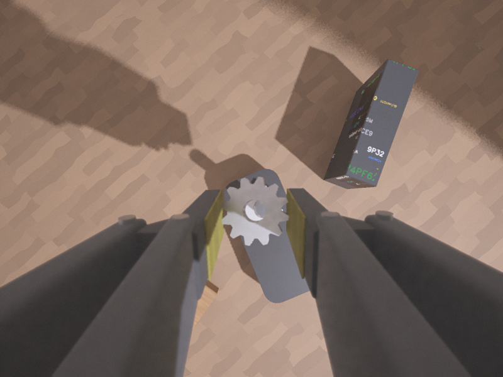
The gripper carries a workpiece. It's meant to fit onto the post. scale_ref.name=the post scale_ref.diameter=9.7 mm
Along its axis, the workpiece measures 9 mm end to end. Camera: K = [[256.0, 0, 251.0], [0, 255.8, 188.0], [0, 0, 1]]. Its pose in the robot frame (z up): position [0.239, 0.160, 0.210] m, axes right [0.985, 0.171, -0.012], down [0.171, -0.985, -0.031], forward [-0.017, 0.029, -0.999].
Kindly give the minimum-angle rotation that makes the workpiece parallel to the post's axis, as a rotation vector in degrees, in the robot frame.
[-1, 6, 0]

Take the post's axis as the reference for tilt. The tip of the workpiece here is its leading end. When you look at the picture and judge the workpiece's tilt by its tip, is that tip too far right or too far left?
The tip is too far right.

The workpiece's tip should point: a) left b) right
a

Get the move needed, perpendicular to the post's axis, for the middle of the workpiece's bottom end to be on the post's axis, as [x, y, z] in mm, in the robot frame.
[3.9, -0.4, 0.0]

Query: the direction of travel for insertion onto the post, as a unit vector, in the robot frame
[0.00, 0.00, -1.00]

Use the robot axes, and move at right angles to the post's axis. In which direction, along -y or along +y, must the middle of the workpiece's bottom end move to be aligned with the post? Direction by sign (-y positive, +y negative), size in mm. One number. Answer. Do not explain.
0

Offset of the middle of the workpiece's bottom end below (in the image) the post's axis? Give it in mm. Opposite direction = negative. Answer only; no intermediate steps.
-1

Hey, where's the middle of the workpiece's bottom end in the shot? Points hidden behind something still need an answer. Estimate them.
(256, 210)

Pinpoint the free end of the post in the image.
(262, 209)

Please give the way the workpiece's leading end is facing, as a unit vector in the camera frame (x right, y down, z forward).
[0.12, 0.03, 0.99]

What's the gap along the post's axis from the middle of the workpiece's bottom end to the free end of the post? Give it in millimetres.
Can't tell exactly from nearly end-on: probably 17 to 33 mm. A side view would settle it.

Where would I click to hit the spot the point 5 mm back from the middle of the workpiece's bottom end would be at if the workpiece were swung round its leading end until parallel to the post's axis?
(256, 210)

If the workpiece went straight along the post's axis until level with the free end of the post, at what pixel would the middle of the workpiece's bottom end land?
(255, 207)

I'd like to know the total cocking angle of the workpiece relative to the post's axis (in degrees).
6.4
